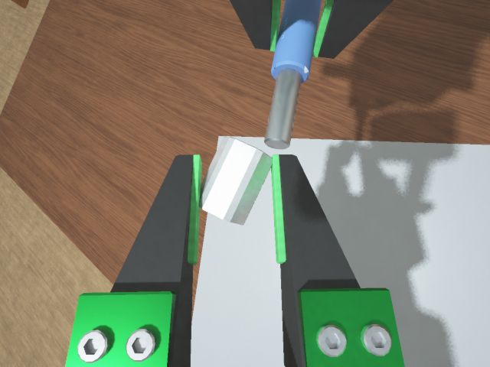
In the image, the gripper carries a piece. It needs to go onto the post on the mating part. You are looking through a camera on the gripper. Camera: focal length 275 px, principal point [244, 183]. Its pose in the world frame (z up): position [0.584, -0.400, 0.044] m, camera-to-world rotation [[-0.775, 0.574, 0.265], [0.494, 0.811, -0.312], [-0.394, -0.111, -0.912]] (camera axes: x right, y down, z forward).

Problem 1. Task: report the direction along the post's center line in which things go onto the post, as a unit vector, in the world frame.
[-0.65, -0.75, -0.16]

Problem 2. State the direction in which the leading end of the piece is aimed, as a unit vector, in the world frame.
[-0.85, -0.52, -0.07]

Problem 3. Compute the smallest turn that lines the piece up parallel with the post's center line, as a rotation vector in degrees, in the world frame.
[2, -6, 17]

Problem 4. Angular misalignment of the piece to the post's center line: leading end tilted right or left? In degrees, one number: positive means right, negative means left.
14

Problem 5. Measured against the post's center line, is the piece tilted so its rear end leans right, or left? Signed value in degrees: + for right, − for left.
-14

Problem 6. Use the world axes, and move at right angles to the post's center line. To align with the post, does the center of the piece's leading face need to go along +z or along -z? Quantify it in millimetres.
2.8 mm -z

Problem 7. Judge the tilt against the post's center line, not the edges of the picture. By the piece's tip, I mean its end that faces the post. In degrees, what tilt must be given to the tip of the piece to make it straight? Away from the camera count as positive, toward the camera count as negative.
+12°
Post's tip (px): [276, 145]
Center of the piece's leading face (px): [249, 148]
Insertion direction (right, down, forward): [0.20, -0.96, 0.21]
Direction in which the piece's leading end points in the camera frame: [0.43, -0.90, 0.00]
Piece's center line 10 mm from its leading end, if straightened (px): [242, 182]
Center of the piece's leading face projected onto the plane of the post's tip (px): [250, 140]
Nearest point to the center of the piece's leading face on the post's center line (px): [275, 153]
